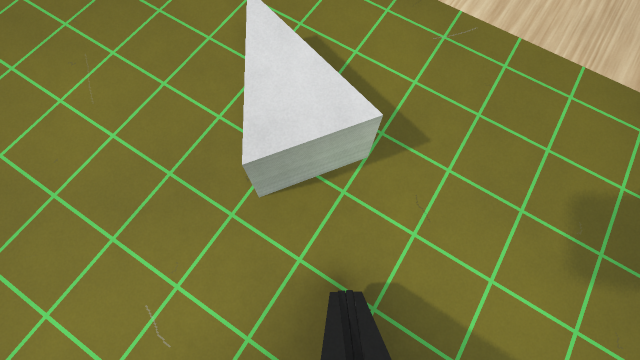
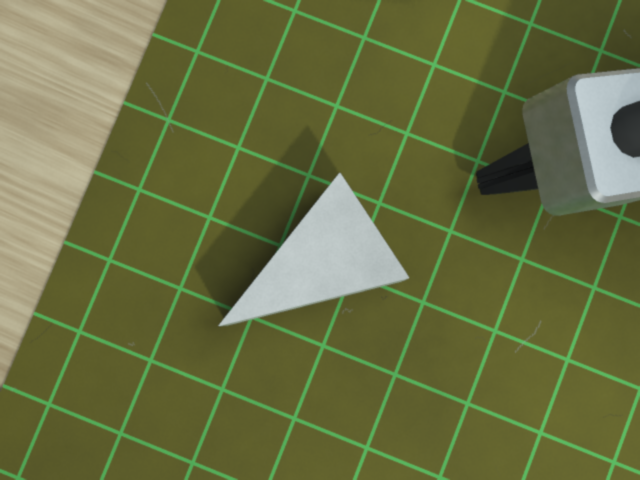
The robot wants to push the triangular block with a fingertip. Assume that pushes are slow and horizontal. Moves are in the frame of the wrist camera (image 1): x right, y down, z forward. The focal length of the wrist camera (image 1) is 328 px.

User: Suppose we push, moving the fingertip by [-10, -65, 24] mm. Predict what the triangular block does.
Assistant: It slides, and turns counterclockwise by about 10° (seen from above).

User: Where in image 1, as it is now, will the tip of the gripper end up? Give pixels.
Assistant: [315, 119]

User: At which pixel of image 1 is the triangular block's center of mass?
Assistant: [292, 108]

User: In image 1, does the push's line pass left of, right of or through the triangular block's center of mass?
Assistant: Right of it

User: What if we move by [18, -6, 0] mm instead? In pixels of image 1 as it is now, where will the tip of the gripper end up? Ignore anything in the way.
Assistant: [398, 283]

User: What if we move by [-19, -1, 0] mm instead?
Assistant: [286, 298]
